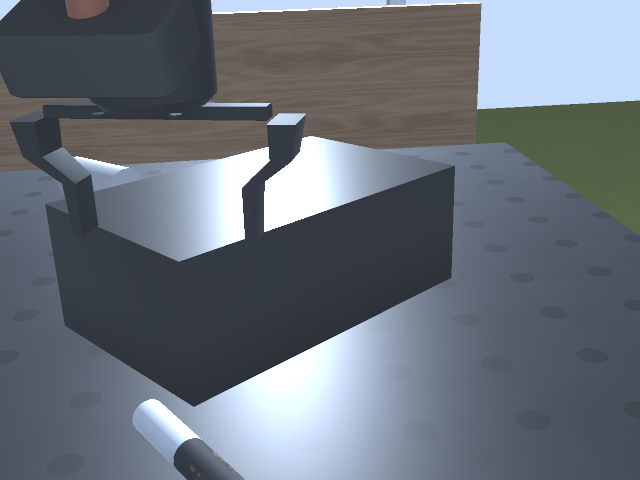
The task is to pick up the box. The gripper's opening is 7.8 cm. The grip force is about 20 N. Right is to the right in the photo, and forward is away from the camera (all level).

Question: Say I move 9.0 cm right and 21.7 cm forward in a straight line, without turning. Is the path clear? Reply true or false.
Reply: true
